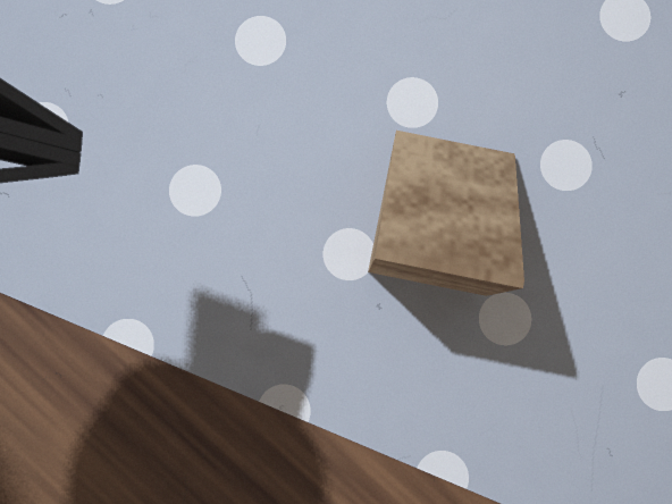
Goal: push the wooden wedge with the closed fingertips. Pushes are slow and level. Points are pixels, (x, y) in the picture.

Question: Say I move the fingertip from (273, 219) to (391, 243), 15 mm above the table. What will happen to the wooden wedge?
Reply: It slides, and turns counterclockwise by about 10° (seen from above).
